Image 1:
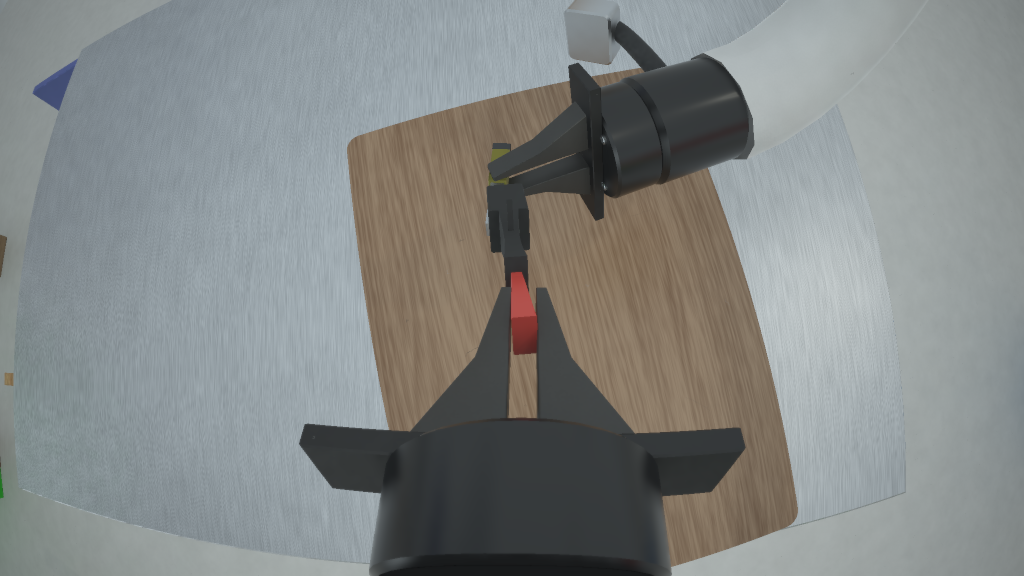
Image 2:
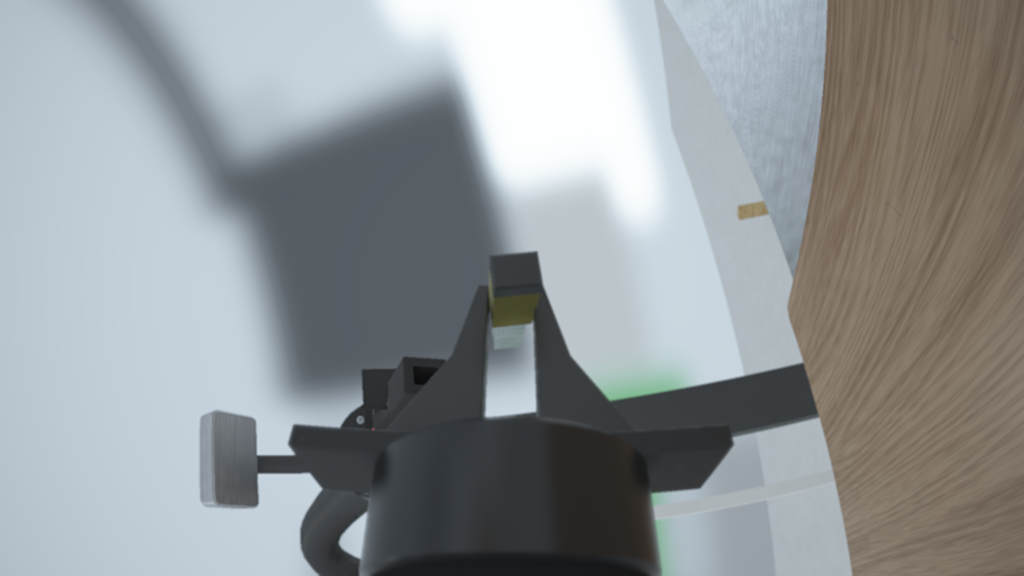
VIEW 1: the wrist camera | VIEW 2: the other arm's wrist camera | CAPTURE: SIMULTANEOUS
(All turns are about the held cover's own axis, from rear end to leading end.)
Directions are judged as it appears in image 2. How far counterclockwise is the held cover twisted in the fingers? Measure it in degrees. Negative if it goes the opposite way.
-2
